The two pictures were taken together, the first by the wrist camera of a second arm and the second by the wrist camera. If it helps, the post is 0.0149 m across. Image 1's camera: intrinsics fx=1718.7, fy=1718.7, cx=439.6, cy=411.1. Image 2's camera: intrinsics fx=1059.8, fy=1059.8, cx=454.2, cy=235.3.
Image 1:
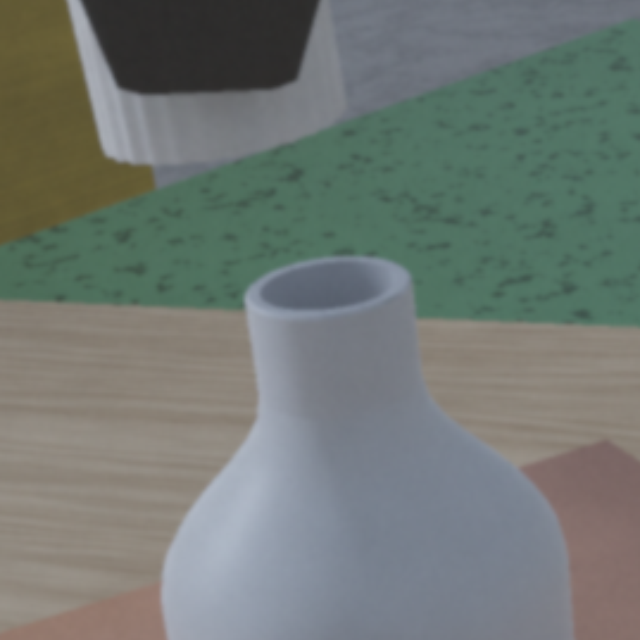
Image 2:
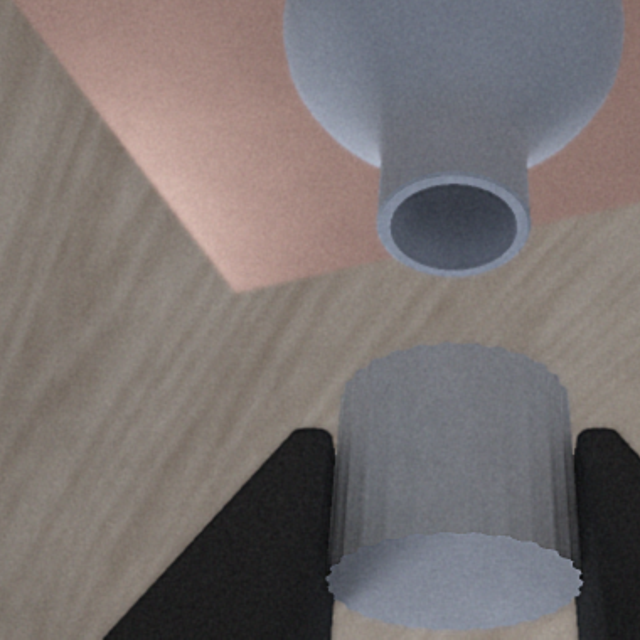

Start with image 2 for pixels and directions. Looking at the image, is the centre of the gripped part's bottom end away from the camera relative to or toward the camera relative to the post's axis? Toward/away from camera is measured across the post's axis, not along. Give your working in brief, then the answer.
Image 2: leading end at (454, 405), post at (453, 229)
Image 1: leading end at (225, 125), post at (328, 284)
Let g be the gap along the axis, d the offset away from image 2's camera, and s the offset to the right in image 2
s ≈ 0.1 mm
In image 2 it looks 16.0 mm out along the axis: 0.73 g + 0.68 d = 16.0
In image 1 it looks -6.9 mm across the axis (right is positive): -1.0 d + 0.04 s = -6.9
Solving: g = 15.5 mm, d = 6.9 mm
=> Away
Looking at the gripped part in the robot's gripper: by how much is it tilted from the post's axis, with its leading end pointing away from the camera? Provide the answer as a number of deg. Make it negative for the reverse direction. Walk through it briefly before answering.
If it were straight, the gripped part would be seen about 57° from end-on
It's seen about 60° from end-on
Its back end leans 60 - 57 = 3° away from the camera, so its leading end points toward the camera
=> -3
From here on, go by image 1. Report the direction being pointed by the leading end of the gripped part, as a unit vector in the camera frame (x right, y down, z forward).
[0.14, 0.90, 0.42]
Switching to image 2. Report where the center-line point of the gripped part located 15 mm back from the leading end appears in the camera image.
(454, 566)
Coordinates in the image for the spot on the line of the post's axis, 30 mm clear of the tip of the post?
(453, 516)
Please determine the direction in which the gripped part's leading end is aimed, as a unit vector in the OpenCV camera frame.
[0.00, -0.77, 0.64]
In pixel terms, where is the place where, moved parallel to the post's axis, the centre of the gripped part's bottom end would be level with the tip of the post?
(454, 275)
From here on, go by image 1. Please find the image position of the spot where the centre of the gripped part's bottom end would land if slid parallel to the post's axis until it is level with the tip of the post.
(251, 296)
